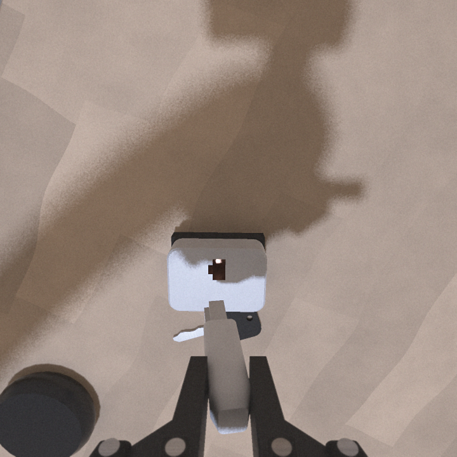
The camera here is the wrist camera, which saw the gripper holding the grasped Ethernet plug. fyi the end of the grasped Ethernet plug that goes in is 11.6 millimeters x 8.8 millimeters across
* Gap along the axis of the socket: 27.5 mm
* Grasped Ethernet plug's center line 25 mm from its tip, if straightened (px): [213, 344]
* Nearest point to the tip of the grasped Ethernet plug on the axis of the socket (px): [217, 293]
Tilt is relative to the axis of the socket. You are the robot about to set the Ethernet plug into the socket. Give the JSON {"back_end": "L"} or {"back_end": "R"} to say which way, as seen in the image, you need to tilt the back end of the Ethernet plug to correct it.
{"back_end": "L"}
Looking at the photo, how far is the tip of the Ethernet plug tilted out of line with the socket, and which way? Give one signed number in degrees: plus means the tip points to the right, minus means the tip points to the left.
-8°
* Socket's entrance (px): [218, 269]
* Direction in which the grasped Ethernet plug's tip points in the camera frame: [-0.13, -0.41, 0.90]
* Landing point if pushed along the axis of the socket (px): [218, 284]
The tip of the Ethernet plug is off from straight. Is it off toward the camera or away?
toward
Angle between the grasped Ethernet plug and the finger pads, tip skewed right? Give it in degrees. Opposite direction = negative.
-8
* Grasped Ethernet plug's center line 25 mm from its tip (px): [222, 352]
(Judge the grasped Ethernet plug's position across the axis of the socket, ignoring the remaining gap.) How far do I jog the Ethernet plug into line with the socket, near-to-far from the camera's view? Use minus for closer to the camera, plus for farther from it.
-8.5 mm
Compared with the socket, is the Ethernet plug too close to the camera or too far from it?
Too far
